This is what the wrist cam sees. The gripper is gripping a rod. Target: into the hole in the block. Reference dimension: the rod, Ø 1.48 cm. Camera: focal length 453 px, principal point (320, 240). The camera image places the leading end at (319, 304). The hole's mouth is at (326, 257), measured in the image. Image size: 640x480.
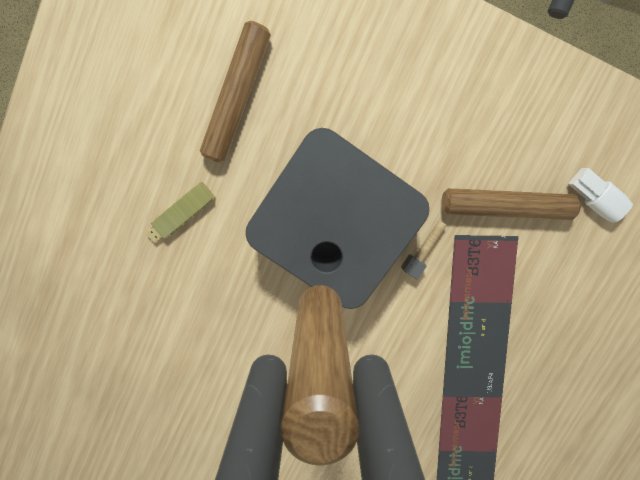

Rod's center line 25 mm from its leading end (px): (319, 332)
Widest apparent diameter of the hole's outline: 31 px
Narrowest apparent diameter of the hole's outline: 30 px
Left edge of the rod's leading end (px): (304, 304)
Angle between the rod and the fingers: 0 deg
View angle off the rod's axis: 19 deg
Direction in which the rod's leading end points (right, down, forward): [0.00, -0.19, 0.98]
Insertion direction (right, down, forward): [0.00, -0.19, 0.98]
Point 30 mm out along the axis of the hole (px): (327, 273)
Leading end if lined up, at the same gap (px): (329, 304)
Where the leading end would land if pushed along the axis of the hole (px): (319, 257)

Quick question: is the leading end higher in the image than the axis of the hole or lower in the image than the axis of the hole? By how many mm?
0.2 mm higher

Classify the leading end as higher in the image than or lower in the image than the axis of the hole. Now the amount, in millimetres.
0.2 mm higher
